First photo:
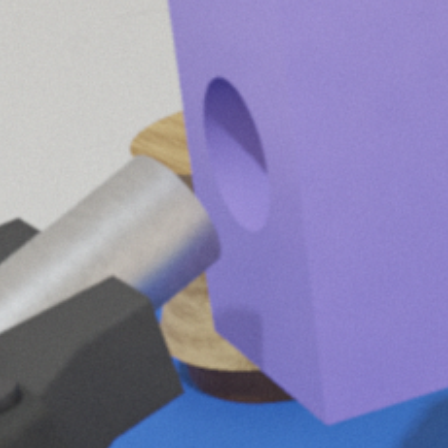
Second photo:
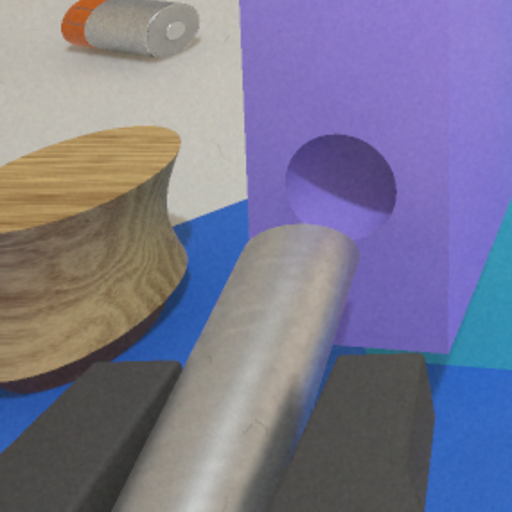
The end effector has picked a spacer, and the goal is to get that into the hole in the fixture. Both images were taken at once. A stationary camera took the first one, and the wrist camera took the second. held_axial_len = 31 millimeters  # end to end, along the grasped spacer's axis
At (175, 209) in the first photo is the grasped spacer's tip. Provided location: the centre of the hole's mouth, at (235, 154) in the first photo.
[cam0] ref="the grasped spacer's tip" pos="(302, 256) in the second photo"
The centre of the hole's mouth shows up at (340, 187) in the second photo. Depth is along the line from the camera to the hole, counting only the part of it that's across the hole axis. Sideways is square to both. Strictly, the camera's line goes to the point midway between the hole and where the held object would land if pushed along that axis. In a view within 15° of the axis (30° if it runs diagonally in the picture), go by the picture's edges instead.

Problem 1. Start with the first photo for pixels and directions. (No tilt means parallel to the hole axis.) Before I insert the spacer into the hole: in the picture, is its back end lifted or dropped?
Dropped
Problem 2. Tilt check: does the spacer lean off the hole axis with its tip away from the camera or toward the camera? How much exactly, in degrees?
Away, 4°
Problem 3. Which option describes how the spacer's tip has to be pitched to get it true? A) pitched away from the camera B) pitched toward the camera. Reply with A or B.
B
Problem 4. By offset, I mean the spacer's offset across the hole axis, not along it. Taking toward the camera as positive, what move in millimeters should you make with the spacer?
2.2 mm
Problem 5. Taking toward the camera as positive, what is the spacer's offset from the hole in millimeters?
-2.2 mm
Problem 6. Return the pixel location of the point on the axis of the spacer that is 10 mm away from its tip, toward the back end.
(107, 265)
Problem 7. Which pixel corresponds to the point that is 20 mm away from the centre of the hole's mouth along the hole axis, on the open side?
(62, 201)
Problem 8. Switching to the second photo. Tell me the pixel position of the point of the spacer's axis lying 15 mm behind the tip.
(242, 404)
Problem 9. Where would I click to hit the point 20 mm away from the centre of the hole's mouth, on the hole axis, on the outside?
(229, 314)
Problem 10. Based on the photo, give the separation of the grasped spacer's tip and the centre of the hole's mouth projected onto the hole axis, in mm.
7.5 mm
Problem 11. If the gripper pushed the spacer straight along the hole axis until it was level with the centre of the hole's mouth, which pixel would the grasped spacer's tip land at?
(336, 215)
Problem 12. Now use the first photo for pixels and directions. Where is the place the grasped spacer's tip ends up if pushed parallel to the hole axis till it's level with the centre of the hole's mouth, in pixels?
(238, 191)
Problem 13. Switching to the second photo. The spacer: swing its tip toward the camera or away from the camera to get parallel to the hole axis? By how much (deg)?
Away, 9°
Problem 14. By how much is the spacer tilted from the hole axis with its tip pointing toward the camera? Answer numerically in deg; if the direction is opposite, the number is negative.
9
